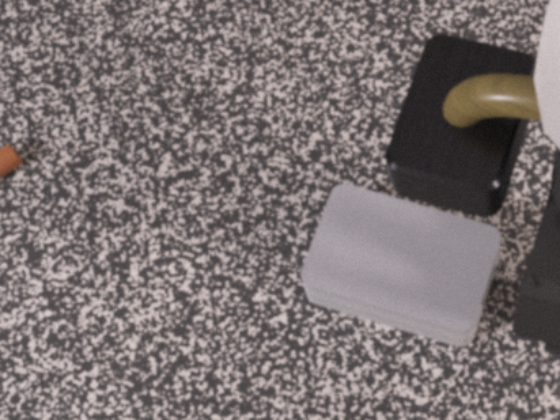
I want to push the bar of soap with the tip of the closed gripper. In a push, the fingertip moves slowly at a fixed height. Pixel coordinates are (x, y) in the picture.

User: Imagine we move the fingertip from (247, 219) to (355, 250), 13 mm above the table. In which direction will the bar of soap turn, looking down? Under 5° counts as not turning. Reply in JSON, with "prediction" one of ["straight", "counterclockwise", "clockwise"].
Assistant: {"prediction": "straight"}
